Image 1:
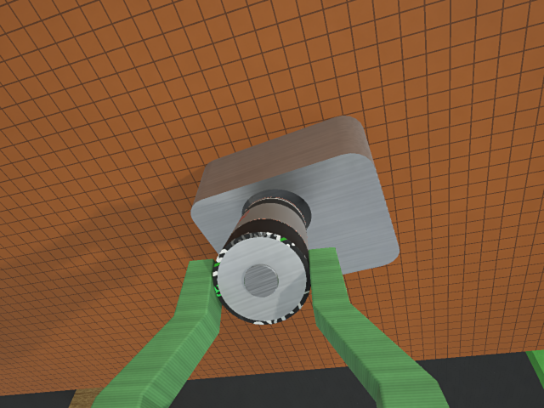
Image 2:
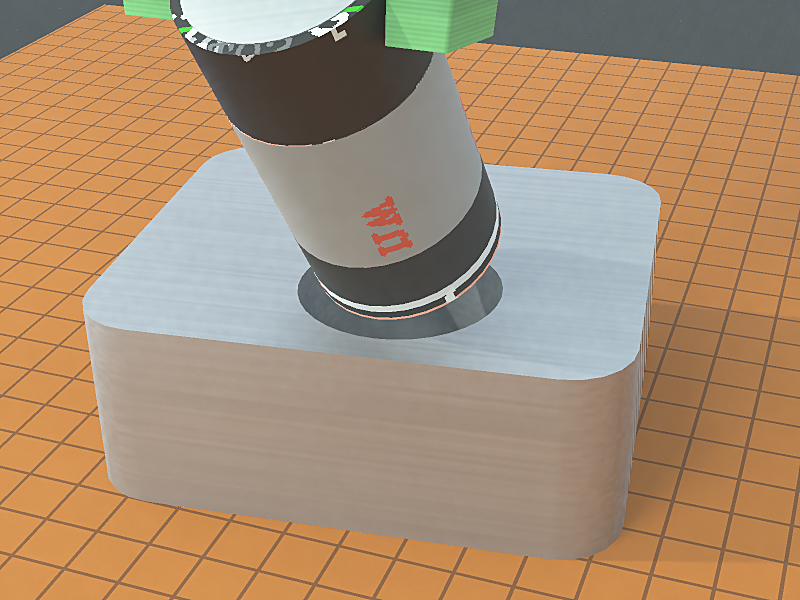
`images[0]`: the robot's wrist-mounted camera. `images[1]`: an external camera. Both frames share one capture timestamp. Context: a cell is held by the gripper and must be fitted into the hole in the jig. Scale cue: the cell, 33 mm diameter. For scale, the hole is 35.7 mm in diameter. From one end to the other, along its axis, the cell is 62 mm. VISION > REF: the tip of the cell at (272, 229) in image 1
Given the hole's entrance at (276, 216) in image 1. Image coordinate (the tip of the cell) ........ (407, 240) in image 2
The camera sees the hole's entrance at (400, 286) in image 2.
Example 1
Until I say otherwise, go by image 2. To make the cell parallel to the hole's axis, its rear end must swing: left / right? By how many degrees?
16° right

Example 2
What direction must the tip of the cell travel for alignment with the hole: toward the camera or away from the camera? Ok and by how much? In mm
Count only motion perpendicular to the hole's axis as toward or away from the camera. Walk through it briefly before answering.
Image 2: tip at (407, 240), hole at (400, 286)
Image 1: tip at (272, 229), hole at (276, 216)
Let g be the gap along the axis, d the offset away from image 2's camera, and s the offset to the right in image 2
s ≈ 1.4 mm
In image 2 it looks 7.8 mm out along the axis: 0.88 g + 0.48 d = 7.8
In image 1 it looks -1.5 mm across the axis (right is positive): 0.63 d - 0.78 s = -1.5
Solving: g = 9.2 mm, d = -0.6 mm
So: 0.6 mm away

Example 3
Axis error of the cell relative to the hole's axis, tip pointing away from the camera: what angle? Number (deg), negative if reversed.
24
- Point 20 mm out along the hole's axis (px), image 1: (274, 245)
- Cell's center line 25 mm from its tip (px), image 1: (269, 245)
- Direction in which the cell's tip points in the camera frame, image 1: [0.07, -0.20, 0.98]
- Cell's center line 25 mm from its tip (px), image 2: (363, 143)
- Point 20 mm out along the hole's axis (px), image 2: (398, 181)
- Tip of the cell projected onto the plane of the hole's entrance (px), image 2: (407, 288)
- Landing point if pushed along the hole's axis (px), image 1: (273, 217)
